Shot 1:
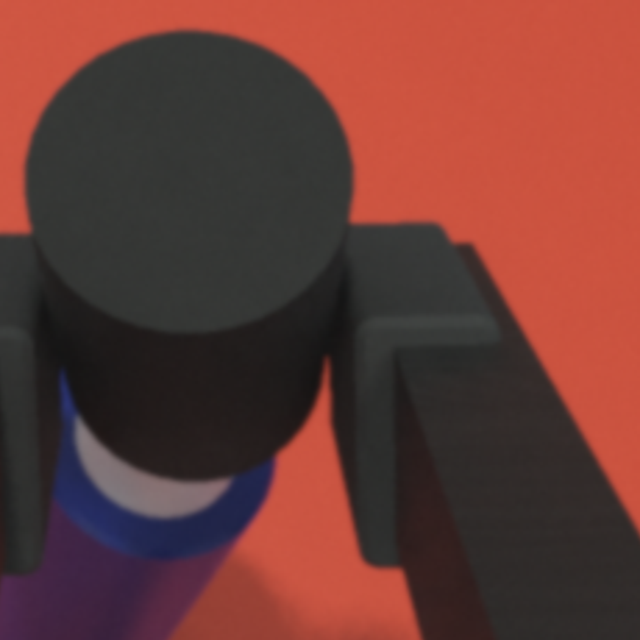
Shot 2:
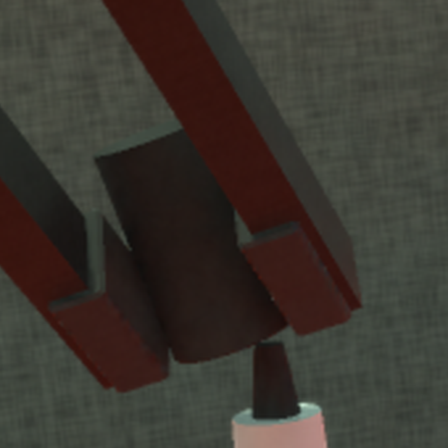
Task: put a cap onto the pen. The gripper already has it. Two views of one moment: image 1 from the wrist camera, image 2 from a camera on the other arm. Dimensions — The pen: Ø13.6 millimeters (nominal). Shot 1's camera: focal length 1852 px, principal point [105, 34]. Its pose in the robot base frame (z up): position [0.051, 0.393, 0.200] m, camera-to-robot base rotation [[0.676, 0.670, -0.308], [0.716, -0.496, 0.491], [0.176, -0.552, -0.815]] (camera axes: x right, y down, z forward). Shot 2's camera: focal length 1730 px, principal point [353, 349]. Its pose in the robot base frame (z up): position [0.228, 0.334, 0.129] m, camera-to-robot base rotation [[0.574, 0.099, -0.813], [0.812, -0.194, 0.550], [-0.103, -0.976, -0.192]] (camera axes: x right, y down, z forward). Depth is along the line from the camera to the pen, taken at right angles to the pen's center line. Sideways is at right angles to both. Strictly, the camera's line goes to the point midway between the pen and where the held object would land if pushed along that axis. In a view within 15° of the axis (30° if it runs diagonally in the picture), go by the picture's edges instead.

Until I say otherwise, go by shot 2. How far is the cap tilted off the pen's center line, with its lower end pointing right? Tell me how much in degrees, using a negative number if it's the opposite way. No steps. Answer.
14
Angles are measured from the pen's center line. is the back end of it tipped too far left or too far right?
left
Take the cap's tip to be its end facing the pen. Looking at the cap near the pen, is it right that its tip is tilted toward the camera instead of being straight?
No
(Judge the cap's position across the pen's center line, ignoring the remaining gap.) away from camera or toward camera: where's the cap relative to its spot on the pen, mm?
toward camera, 4 mm
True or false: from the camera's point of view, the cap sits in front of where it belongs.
True
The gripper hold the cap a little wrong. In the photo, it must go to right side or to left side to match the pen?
Right side
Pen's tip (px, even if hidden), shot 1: [229, 302]
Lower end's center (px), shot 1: [193, 353]
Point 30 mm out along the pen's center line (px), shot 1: [351, 72]
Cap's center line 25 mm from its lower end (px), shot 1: [189, 204]
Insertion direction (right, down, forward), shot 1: [-0.18, 0.55, 0.81]
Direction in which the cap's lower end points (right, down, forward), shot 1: [0.05, 0.48, 0.88]
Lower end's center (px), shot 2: [236, 337]
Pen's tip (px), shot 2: [268, 343]
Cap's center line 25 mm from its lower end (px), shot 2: [168, 161]
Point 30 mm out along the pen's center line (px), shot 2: [243, 122]
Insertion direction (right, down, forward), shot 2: [0.10, 0.98, 0.19]
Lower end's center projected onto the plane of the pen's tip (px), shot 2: [238, 353]
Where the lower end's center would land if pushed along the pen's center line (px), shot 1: [186, 366]
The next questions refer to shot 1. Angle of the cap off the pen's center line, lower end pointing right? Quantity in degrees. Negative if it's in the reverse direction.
9
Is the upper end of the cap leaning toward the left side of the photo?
Yes
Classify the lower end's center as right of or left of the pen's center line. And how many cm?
Left, 0.1 cm
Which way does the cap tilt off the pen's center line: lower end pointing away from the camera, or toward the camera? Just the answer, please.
Away
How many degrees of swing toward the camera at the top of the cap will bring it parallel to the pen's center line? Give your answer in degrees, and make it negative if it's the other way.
-11
